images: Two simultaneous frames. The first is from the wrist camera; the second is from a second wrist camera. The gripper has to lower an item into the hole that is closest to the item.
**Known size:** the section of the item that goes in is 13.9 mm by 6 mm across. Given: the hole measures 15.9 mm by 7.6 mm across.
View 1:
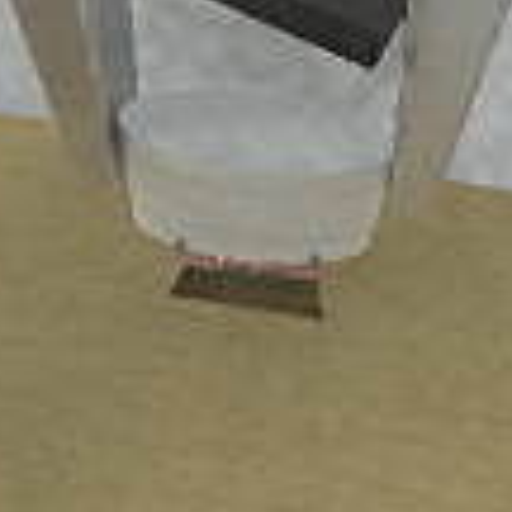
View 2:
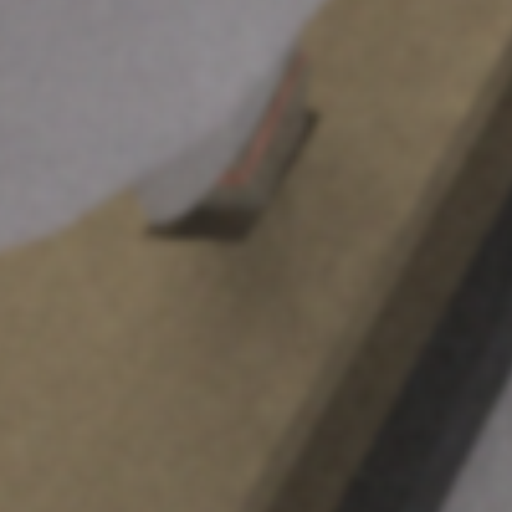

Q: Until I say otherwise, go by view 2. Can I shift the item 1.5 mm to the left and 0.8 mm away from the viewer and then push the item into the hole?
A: No. Swing the item's rear end 2.3° to the right and 3.0° away from the viewer, pivoting on its tip. Roll it 3.7° clockwise, as seen from its rear end. Then make that move, and guide it straight in.
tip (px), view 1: (249, 256)
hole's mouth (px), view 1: (251, 273)
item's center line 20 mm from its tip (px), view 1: (254, 186)
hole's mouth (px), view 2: (238, 166)
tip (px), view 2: (260, 161)
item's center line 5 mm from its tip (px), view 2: (241, 119)
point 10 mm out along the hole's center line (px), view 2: (202, 71)
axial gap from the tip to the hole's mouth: 0.4 mm
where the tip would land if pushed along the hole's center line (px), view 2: (261, 165)
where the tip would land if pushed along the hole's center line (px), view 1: (249, 257)
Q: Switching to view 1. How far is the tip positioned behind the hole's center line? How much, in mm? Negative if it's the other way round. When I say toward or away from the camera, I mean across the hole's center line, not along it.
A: 1.7
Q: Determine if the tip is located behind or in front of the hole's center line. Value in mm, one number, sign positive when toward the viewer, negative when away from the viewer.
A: -1.7
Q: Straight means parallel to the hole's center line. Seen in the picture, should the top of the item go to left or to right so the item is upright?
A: left
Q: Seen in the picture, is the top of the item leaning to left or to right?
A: right
